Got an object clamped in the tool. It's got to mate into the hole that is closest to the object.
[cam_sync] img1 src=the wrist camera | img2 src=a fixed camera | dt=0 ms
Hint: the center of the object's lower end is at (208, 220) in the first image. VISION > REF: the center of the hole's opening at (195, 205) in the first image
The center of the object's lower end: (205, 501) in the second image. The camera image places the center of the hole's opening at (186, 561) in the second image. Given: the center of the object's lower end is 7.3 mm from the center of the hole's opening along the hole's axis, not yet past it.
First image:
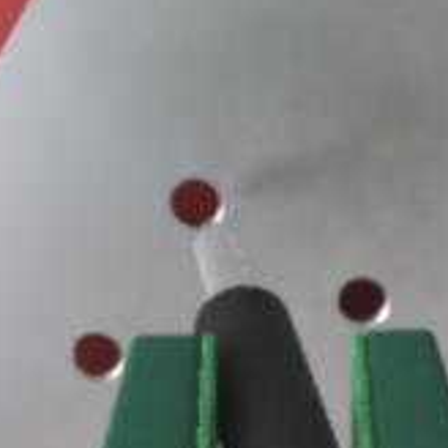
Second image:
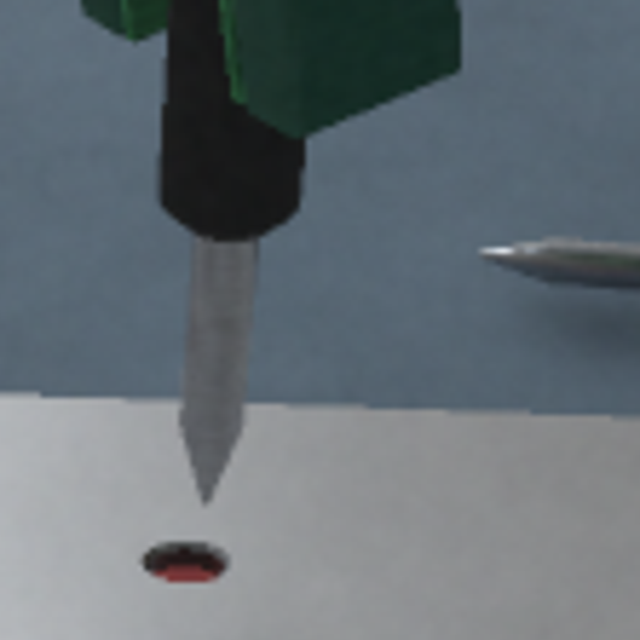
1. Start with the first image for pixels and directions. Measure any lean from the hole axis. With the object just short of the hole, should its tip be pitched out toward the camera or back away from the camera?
Back away from the camera
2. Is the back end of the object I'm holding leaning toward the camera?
No.
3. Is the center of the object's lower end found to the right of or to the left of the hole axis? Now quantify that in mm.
right, 2.1 mm
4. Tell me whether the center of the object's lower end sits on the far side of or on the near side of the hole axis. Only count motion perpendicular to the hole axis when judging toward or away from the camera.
near side
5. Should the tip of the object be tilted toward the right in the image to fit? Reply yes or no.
yes
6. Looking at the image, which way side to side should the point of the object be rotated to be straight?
Right
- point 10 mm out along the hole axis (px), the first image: (192, 230)
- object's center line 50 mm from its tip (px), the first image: (264, 400)
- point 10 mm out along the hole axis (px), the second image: (190, 466)
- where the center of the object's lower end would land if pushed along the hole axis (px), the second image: (203, 570)
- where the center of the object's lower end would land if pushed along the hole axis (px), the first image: (210, 202)
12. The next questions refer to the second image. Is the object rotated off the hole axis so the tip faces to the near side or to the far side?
far side
